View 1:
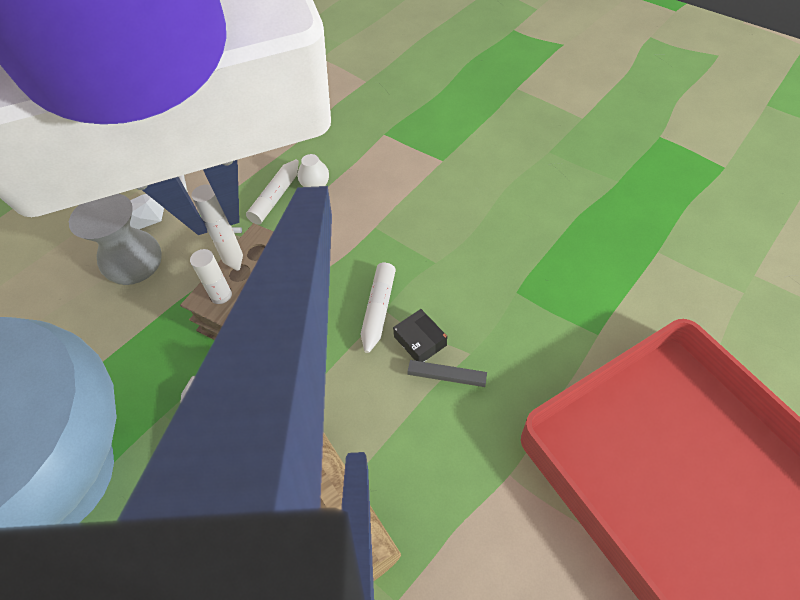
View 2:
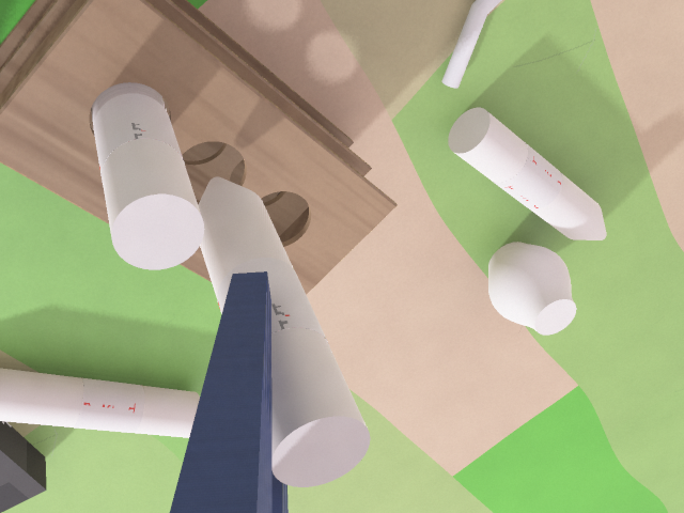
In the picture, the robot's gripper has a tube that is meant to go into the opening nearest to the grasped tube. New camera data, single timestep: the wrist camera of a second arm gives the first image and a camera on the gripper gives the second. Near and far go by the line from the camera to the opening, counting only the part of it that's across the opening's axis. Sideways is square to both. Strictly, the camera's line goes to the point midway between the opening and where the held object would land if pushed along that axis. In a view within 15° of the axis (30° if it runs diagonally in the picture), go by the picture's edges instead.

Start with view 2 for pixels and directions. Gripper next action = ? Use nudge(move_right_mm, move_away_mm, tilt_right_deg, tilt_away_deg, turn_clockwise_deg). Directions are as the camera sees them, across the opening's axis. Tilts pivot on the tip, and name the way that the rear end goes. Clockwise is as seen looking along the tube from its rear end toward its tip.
nudge(-0.4, -0.1, 0, 0, 0)

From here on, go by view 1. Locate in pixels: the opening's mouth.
[239, 272]

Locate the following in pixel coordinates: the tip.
[237, 268]

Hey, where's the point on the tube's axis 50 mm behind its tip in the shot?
[210, 207]

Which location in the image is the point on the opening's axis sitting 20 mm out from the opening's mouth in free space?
[229, 250]

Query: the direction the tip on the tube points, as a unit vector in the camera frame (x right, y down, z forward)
[0.04, 0.57, 0.82]

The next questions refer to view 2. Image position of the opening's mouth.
[210, 174]

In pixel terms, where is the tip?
[216, 184]

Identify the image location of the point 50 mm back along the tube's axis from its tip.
[297, 392]

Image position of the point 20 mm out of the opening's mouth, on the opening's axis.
[234, 238]

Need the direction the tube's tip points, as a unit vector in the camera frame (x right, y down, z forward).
[-0.32, -0.58, 0.75]

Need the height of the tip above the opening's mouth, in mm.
4 mm

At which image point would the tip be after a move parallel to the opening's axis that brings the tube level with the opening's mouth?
[212, 173]

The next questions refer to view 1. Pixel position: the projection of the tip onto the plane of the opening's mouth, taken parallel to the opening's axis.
[239, 272]
